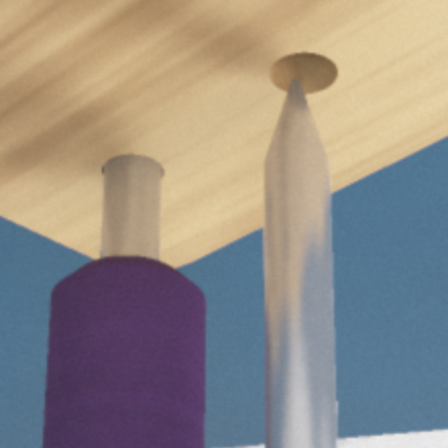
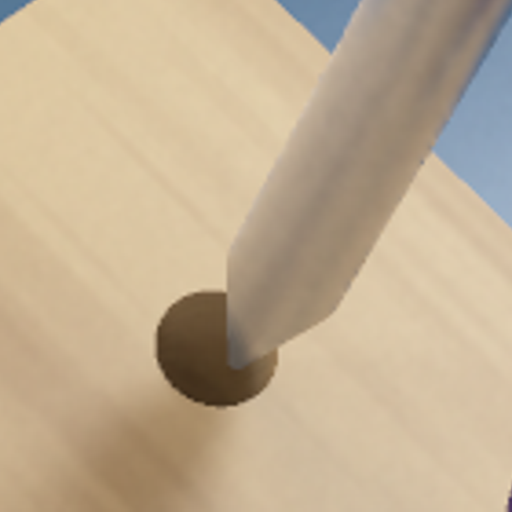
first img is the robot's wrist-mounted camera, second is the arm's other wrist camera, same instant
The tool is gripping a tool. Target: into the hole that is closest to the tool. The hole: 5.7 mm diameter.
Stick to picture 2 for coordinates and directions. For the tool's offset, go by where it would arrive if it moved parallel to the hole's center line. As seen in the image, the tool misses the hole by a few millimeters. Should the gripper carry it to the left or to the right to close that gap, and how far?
To the left, 1.1 mm
